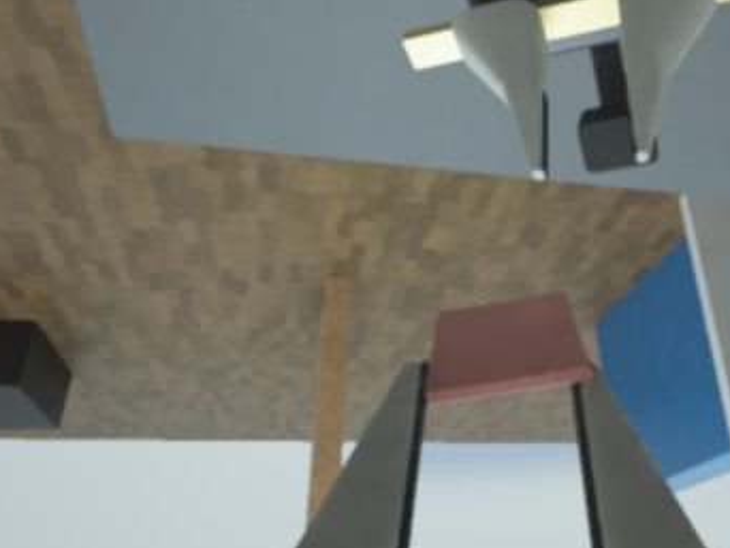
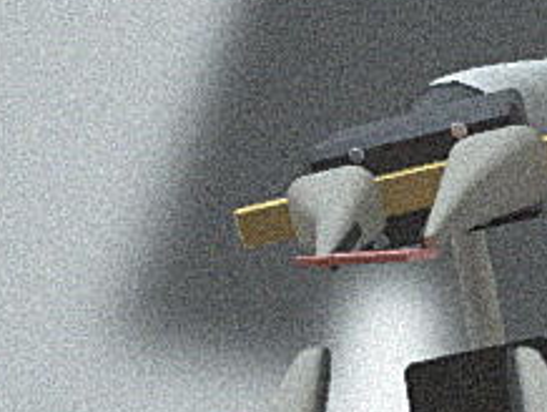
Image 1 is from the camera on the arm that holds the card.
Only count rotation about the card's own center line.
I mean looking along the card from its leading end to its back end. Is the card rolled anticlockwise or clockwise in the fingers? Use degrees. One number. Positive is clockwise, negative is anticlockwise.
9

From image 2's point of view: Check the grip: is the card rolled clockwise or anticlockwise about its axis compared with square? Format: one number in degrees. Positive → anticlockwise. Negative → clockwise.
-9

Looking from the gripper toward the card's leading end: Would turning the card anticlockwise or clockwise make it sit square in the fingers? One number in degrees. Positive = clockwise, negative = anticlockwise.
9

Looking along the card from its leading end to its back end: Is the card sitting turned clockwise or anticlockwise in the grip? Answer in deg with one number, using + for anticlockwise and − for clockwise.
-9
